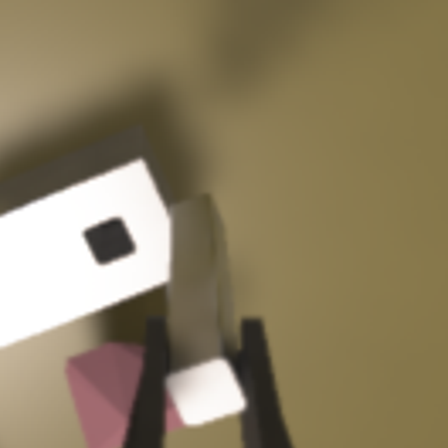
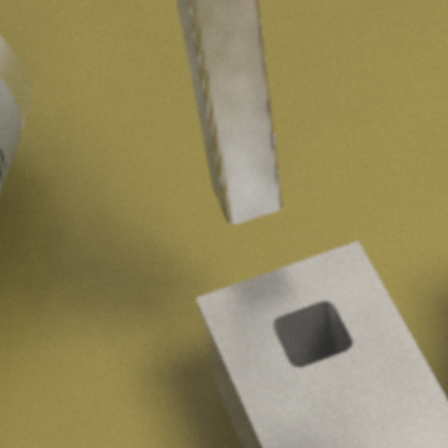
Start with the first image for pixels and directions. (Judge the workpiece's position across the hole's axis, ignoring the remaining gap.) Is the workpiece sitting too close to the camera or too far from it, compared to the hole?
Too close
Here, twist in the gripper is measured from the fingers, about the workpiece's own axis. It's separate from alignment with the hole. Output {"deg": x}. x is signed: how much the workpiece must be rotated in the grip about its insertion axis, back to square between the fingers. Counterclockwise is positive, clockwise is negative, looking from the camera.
{"deg": -22}
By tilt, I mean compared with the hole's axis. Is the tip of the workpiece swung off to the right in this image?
Yes.
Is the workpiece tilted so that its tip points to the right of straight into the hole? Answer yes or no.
yes
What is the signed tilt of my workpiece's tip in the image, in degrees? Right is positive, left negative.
3°
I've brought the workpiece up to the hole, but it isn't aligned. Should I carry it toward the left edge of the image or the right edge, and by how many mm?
The left edge, 23.3 mm
